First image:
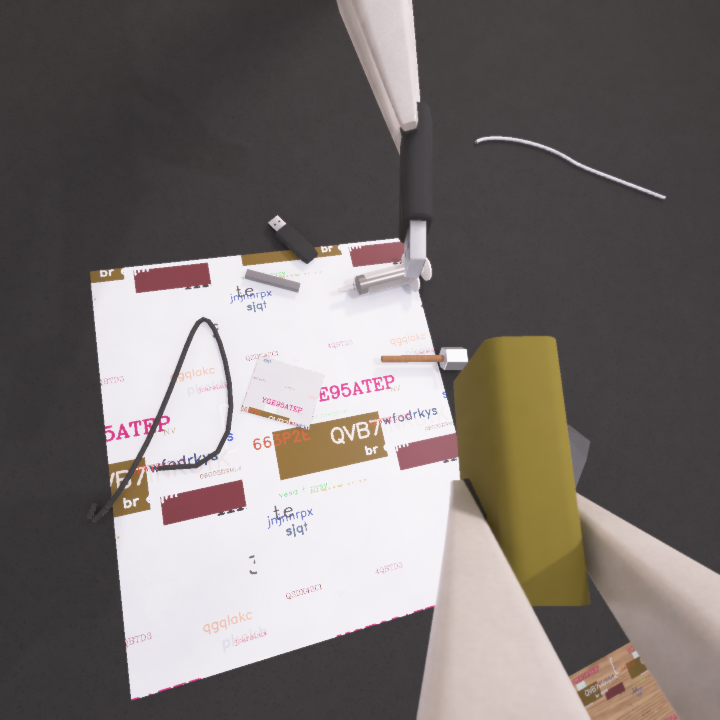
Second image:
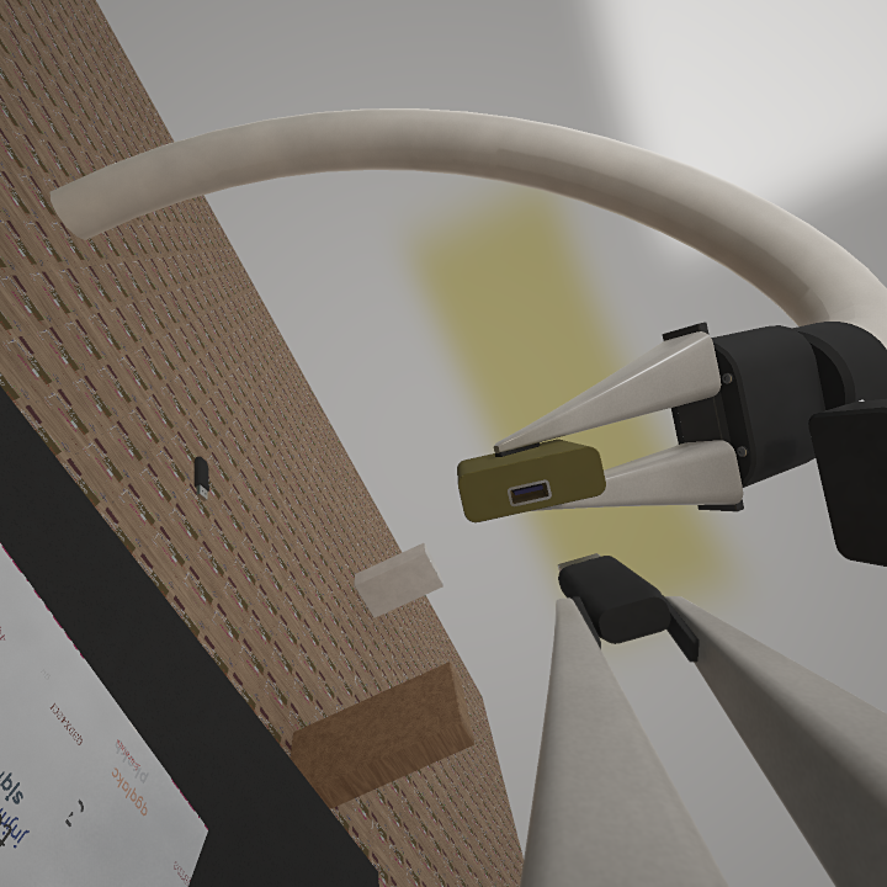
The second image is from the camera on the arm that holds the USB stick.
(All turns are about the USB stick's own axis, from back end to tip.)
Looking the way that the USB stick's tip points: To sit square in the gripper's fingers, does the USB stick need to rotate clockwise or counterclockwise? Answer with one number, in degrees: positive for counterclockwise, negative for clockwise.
-15
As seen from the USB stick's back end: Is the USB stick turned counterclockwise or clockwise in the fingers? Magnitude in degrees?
15° counterclockwise
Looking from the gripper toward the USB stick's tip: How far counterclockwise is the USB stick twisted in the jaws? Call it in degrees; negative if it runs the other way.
15
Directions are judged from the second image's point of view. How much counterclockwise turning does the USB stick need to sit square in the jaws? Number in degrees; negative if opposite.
-15
